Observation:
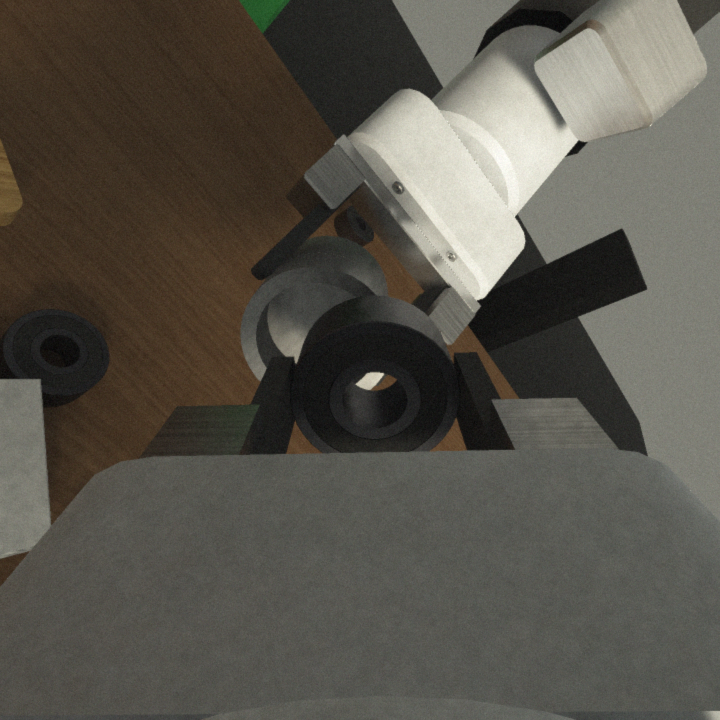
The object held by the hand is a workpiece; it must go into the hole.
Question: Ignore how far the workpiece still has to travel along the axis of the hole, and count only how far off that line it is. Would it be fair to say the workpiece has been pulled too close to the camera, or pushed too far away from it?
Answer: pulled
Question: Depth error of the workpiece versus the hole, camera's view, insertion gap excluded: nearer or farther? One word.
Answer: nearer
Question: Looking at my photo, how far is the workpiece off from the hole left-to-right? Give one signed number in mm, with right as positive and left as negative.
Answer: +18.5 mm
